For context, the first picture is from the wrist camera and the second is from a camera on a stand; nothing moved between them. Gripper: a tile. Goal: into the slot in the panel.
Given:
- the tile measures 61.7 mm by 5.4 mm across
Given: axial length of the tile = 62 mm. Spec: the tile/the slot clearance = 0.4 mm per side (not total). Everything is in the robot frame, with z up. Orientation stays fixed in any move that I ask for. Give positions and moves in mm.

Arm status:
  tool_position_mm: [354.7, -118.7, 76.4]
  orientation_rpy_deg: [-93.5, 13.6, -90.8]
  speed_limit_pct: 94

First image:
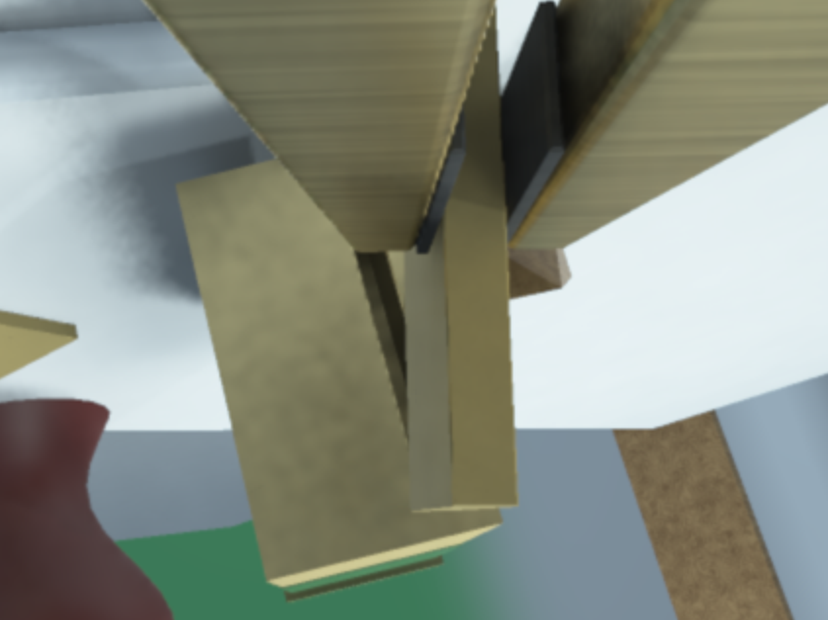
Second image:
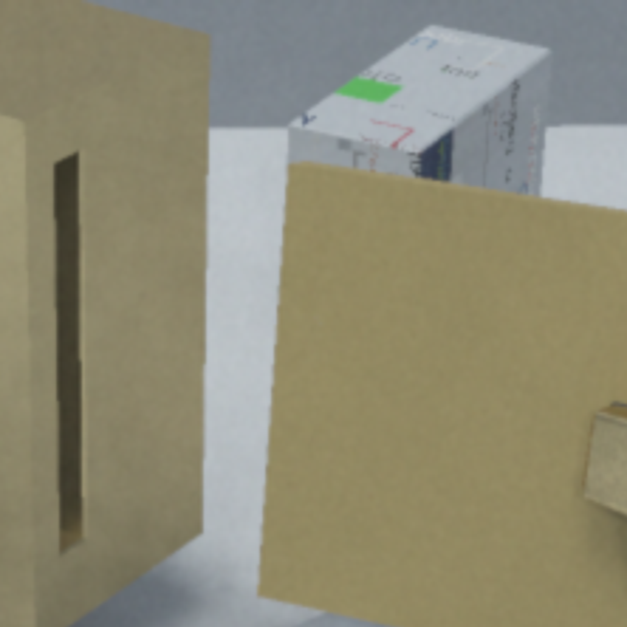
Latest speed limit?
94%

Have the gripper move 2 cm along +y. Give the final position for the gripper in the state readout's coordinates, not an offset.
[354.7, -98.7, 76.4]
